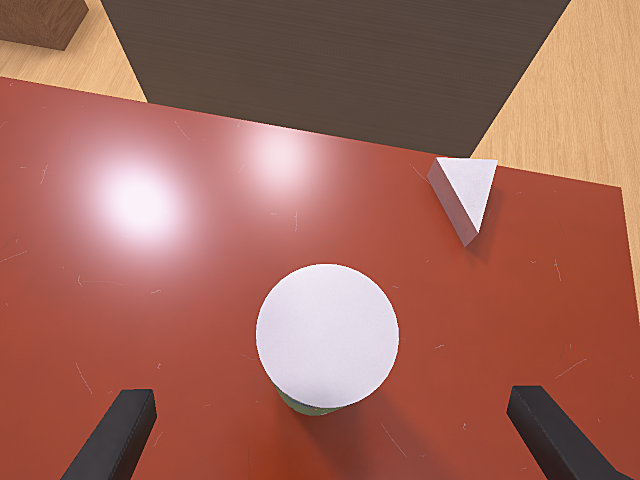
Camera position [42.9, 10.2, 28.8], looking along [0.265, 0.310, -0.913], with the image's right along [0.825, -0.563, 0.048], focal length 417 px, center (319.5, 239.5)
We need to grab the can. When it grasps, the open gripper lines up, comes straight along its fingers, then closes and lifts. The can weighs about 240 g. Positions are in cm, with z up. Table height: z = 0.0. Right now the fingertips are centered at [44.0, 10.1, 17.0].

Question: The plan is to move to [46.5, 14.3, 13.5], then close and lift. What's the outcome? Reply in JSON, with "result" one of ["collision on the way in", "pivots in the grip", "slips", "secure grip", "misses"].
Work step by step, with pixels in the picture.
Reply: Open fingertips: [196, 271] and [437, 272]
Their height above the table: 13.5 cm
Way in: clear.
The fingers overlap it by 0.3 cm from their tips.
They meet a corner or a slope.
That's too steep for friction to hold.
Answer: {"result": "slips"}
